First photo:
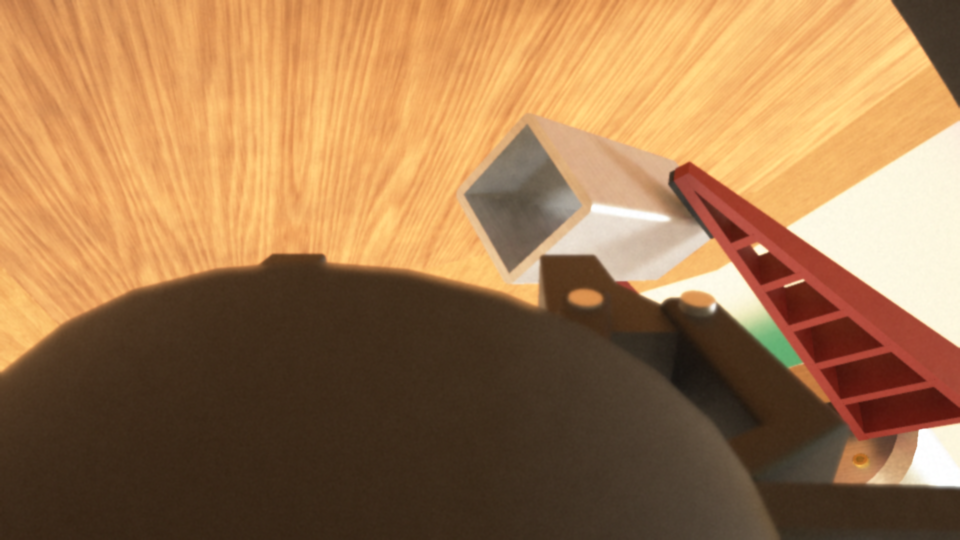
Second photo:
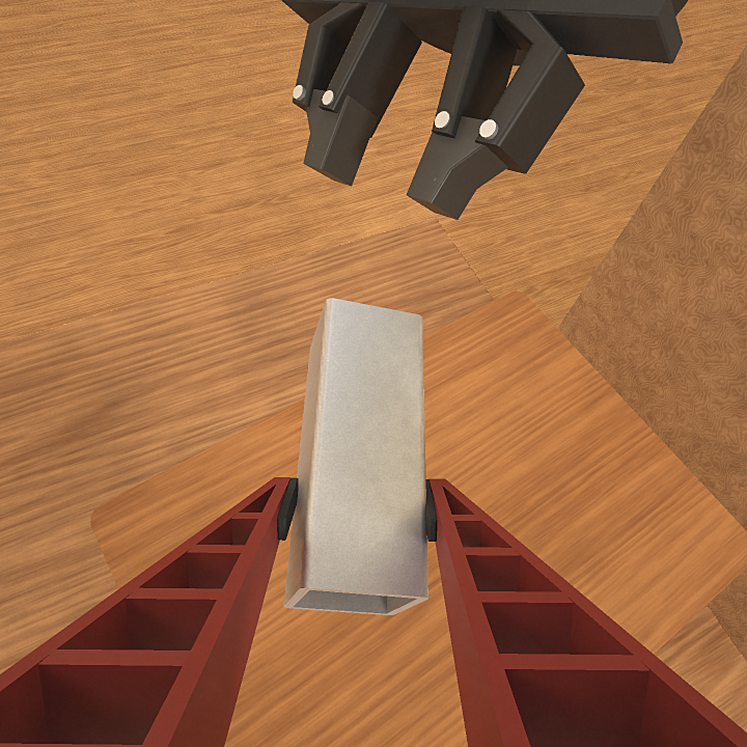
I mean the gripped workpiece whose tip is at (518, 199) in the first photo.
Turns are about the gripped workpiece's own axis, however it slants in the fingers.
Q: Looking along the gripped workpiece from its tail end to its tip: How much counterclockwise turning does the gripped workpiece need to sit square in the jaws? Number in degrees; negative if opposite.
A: 15
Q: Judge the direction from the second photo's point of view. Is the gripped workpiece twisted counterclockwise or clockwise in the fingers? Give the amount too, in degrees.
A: 15° clockwise
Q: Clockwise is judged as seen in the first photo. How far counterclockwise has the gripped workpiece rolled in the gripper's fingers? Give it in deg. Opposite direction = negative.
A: 15
